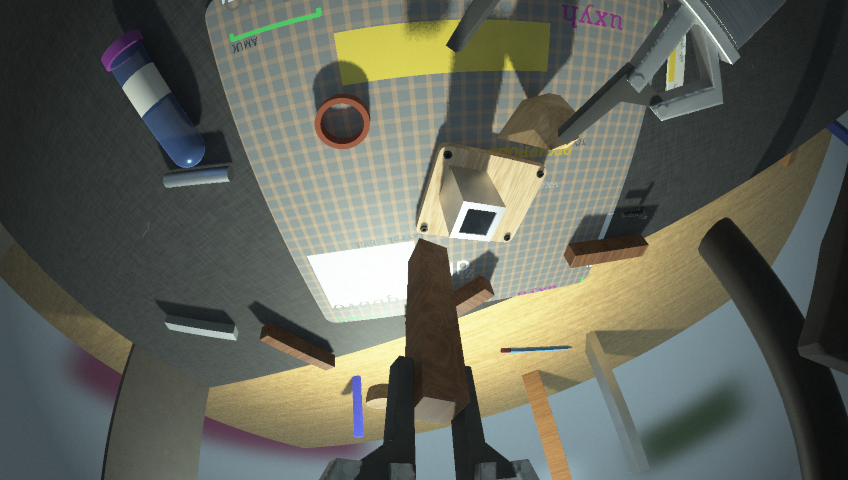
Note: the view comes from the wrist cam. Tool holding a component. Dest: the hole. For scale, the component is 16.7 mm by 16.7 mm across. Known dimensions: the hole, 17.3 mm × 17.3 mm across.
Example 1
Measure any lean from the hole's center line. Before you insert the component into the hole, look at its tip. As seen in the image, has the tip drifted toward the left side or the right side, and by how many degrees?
The right side, 2 degrees

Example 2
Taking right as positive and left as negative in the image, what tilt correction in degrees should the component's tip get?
-2°

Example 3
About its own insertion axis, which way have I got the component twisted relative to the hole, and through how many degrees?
Clockwise, through 10 degrees.

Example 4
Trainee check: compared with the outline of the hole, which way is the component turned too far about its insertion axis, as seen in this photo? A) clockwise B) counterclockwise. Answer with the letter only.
A

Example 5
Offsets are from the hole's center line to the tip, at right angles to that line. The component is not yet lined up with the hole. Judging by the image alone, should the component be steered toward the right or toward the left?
Toward the right

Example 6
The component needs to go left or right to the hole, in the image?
Right

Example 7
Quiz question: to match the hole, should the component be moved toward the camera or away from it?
Toward it

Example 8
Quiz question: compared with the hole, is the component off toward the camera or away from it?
Away from it

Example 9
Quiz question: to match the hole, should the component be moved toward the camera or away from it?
Toward it

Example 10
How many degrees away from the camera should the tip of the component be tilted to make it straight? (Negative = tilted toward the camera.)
-15°

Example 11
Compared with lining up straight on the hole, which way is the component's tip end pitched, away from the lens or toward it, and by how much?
Away from the lens, 15°

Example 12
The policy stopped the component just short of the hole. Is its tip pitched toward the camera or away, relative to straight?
Its tip is pitched away from the camera.
